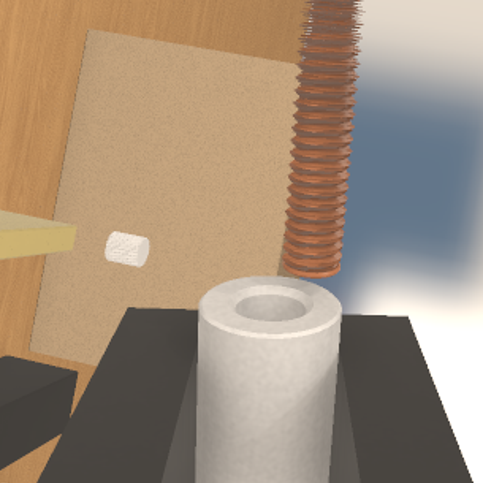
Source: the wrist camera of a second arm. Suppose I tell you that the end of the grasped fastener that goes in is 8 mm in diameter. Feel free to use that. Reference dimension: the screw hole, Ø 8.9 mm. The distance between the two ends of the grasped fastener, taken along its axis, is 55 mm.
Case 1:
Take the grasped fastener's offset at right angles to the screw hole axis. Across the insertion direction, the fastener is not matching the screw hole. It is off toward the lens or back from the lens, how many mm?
Back from the lens, 5.3 mm.
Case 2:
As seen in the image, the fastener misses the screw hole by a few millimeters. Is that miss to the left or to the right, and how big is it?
To the right, 4.9 mm
